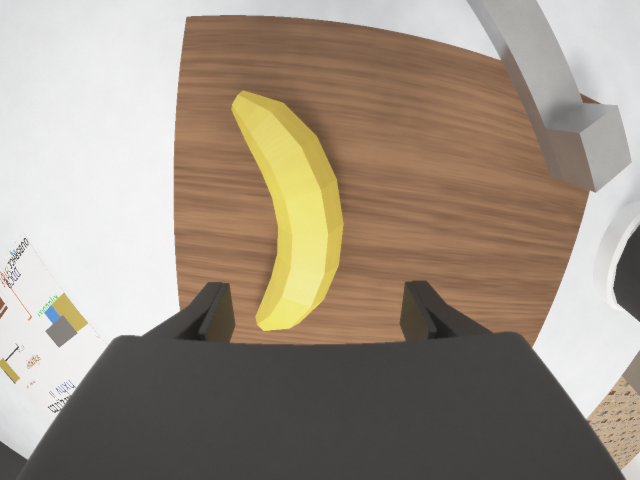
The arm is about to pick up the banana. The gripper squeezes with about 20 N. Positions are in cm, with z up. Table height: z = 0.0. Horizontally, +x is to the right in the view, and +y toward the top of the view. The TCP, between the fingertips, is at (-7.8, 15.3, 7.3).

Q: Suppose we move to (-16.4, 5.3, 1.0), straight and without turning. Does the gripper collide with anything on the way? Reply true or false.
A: false

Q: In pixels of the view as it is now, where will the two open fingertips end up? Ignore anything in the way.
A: (157, 370) and (236, 377)

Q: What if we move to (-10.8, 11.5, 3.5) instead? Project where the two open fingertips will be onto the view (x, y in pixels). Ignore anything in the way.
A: (202, 325) and (317, 327)

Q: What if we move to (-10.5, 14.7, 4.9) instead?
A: (187, 285) and (324, 286)

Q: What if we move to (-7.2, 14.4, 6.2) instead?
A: (256, 308) and (408, 306)

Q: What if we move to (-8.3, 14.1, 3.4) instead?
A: (244, 282) and (371, 281)

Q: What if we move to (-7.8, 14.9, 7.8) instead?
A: (231, 321) and (403, 320)

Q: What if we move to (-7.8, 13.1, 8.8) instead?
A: (234, 375) and (404, 373)

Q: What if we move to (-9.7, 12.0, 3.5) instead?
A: (221, 318) and (340, 319)

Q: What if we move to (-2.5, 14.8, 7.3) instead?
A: (379, 316) and (520, 306)
